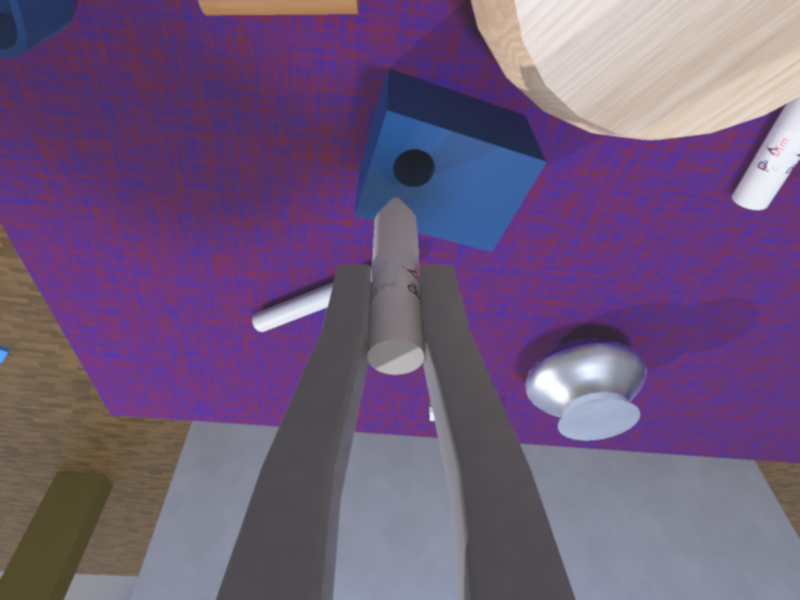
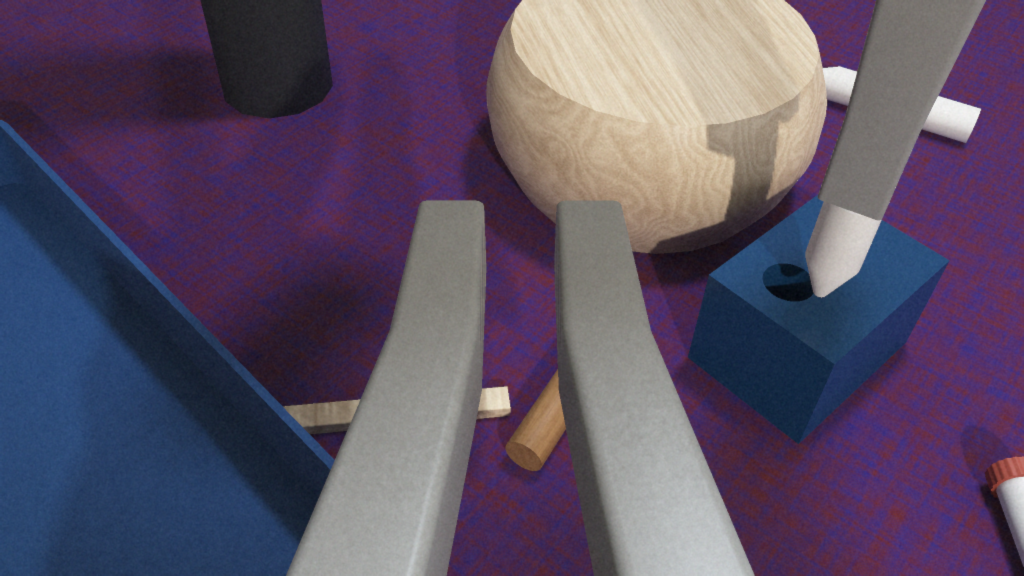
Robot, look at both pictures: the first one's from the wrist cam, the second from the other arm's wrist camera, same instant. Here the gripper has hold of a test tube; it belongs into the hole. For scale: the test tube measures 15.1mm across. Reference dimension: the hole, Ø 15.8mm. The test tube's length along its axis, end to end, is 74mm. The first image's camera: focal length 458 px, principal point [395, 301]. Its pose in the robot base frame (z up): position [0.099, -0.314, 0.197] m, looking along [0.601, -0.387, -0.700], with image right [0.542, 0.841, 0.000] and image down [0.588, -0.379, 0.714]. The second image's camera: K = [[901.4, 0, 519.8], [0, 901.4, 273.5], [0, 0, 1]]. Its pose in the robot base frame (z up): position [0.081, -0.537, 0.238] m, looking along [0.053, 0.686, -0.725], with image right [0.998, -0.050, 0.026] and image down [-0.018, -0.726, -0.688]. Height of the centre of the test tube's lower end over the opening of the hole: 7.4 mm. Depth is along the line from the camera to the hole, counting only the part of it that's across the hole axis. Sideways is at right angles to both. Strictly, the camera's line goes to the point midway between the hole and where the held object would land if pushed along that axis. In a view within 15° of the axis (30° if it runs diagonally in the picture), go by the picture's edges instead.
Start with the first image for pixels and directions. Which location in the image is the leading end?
[395, 201]
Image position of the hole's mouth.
[414, 168]
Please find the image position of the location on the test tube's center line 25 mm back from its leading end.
[395, 242]
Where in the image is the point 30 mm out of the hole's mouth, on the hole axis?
[416, 215]
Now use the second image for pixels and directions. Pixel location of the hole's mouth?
[788, 282]
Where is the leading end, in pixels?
[819, 292]
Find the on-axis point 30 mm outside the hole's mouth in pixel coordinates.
[815, 208]
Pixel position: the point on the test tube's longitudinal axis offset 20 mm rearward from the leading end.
[839, 242]
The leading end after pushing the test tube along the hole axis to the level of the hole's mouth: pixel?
[813, 309]
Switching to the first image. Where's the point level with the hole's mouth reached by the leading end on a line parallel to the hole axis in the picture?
[395, 191]
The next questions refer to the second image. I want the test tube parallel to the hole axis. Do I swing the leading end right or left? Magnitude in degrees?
0°
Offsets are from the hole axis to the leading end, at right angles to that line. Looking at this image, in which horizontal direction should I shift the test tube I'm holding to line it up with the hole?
To the left.
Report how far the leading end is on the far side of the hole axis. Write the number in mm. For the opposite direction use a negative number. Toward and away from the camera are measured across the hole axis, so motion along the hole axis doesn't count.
-7.5
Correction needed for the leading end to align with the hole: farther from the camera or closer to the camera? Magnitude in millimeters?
7.5 mm farther
